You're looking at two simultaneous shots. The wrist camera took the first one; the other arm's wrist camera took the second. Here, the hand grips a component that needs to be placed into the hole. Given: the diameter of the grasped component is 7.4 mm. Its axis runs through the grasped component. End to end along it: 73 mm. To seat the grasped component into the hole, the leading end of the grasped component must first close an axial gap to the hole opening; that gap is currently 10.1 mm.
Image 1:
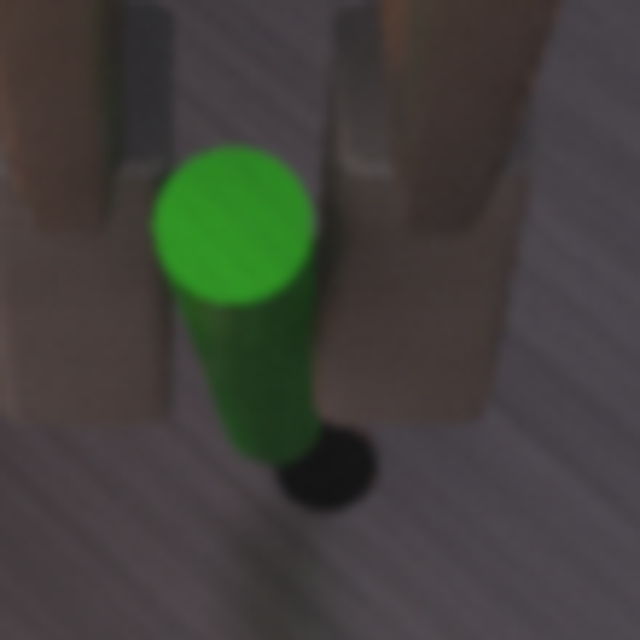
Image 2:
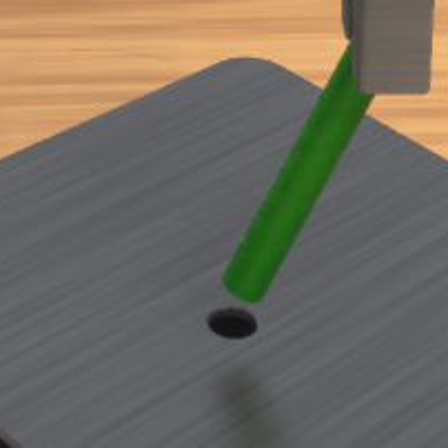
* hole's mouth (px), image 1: (326, 464)
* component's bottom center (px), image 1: (271, 416)
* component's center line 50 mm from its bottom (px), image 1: (249, 306)
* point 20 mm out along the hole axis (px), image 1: (317, 339)
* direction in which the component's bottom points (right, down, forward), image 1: [0.06, 0.06, 1.00]
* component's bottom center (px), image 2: (242, 286)
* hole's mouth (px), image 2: (232, 322)
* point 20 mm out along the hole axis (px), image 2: (241, 221)
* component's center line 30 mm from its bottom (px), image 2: (323, 140)
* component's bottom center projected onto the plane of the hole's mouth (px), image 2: (238, 337)
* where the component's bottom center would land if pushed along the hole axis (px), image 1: (278, 475)

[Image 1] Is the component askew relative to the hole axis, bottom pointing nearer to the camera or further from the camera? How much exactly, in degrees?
further, 21 degrees

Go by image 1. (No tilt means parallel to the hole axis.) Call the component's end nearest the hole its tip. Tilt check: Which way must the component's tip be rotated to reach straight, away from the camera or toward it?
The tip must be rotated 21° toward the camera.

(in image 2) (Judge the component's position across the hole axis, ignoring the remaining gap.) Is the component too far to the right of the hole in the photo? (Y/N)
Y

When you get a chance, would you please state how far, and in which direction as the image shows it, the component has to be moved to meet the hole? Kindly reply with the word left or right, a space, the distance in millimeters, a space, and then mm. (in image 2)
left 1 mm
